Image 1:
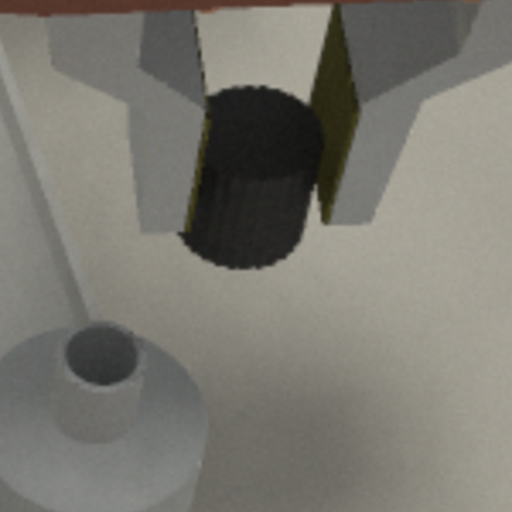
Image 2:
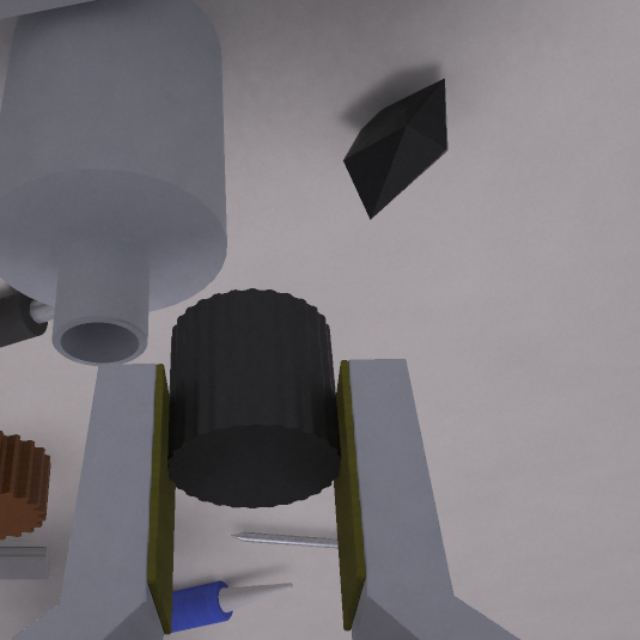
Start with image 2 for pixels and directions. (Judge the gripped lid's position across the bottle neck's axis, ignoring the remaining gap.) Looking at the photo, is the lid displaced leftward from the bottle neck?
No
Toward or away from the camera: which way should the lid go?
Away from the camera
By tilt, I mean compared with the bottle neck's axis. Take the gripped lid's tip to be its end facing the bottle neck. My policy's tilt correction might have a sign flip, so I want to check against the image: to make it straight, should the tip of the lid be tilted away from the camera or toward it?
The tip should be tilted toward the camera.
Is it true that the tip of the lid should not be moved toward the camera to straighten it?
No
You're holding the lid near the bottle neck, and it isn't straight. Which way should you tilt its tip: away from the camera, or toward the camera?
toward
